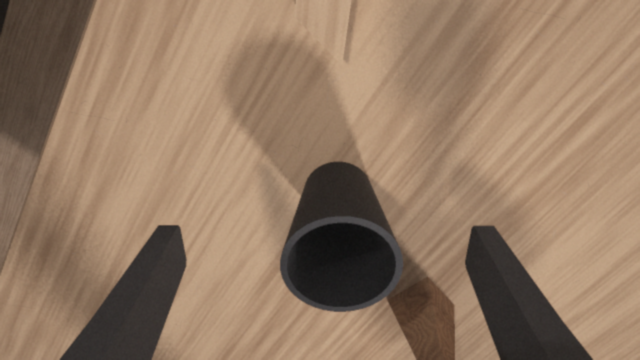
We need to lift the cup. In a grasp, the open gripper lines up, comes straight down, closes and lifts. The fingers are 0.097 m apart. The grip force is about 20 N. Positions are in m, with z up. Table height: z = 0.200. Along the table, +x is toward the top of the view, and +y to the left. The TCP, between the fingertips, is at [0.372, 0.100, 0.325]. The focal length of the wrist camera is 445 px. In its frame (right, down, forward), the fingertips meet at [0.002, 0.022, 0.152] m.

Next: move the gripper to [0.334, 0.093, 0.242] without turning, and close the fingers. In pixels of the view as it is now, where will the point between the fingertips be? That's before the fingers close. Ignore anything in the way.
[338, 207]

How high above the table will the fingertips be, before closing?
0.042 m

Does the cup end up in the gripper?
Yes.

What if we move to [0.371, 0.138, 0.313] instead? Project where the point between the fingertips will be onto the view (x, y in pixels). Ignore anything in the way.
[222, 227]

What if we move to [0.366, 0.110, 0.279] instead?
[303, 192]

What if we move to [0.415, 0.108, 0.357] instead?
[291, 183]

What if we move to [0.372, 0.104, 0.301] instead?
[316, 207]

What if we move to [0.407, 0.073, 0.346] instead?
[433, 189]

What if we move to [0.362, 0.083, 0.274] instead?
[363, 194]

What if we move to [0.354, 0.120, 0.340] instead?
[265, 316]
